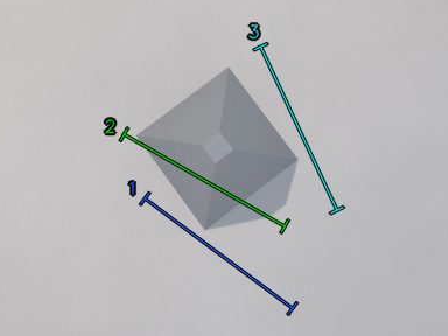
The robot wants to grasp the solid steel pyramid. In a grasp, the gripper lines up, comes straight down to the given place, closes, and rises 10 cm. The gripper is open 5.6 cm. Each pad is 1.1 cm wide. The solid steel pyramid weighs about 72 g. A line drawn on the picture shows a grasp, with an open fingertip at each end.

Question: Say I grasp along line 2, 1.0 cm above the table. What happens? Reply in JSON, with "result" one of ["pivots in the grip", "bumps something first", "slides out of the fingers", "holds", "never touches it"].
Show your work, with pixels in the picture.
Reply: Open fingertips: (124, 134) and (284, 226)
Way in: clear.
The fingers overlap it by 0.6 cm from their tips.
They meet a corner or a slope.
That's too steep for friction to hold.
Answer: {"result": "slides out of the fingers"}
